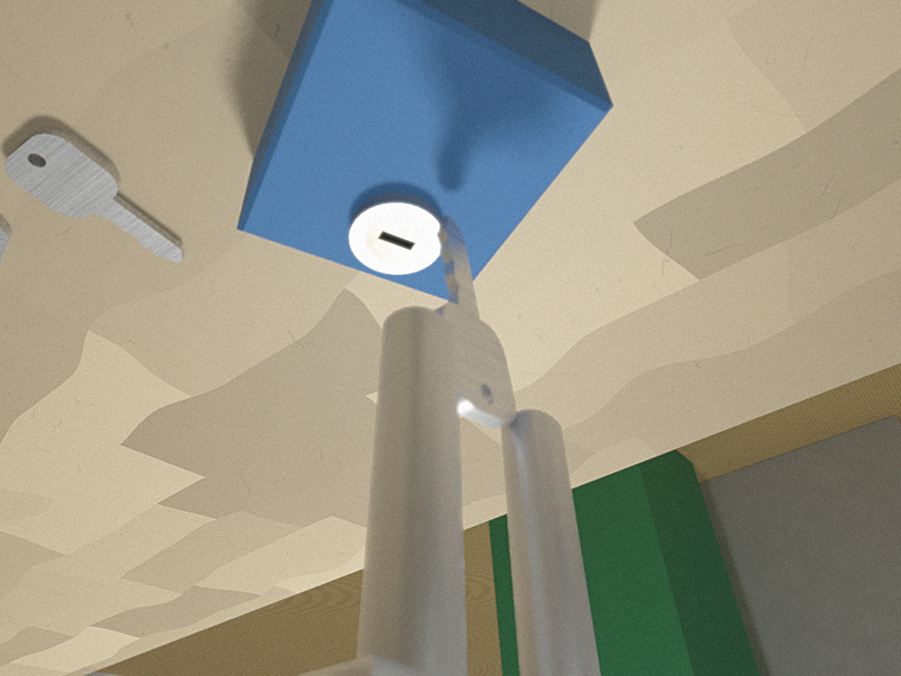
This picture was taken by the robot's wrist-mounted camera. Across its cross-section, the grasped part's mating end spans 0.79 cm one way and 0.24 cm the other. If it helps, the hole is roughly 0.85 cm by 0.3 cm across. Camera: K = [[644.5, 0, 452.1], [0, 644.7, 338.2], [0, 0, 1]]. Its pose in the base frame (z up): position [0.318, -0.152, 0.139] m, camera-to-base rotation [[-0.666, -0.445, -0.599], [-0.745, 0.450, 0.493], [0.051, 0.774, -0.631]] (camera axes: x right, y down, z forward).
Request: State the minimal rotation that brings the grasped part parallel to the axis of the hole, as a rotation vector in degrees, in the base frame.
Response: [2, 11, 0]
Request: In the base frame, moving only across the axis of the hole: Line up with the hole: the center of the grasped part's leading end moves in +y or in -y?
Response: +y
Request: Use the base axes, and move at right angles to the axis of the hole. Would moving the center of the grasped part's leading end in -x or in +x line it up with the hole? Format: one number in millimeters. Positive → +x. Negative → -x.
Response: 1.8
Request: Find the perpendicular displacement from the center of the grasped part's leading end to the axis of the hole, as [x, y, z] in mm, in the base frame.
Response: [1.8, 13.3, 0.0]
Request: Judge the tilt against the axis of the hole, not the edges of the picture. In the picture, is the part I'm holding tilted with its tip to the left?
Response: Yes
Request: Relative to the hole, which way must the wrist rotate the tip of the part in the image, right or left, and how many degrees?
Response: Right, 6 degrees
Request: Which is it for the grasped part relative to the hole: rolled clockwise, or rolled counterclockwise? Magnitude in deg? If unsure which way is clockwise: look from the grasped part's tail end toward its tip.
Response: 24° clockwise
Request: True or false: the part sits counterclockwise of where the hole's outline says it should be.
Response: False.
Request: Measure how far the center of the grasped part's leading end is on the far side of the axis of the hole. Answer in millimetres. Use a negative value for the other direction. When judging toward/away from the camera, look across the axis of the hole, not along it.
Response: -7.7
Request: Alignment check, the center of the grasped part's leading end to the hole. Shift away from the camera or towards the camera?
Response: away
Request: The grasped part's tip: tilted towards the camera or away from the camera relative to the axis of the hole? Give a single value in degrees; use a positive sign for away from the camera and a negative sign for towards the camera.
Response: -9
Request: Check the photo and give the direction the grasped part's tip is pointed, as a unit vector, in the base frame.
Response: [0.19, -0.04, -0.98]
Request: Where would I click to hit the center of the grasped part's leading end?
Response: [446, 219]
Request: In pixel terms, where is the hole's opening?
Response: [396, 240]
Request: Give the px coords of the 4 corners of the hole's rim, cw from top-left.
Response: [382, 229], [416, 242], [410, 251], [376, 238]
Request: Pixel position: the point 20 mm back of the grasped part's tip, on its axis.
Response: [461, 297]
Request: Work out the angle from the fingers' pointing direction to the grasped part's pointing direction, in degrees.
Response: 15
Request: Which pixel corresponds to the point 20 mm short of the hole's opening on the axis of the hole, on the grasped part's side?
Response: [396, 307]
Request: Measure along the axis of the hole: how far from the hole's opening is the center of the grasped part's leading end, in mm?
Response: 2.3 mm
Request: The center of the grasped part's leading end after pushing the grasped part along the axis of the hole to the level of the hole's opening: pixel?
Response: [446, 212]
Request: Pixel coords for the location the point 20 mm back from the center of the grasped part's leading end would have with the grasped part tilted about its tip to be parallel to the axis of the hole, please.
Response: [451, 287]
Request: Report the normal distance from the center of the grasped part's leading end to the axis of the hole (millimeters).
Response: 13.4
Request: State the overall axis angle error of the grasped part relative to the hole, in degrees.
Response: 11
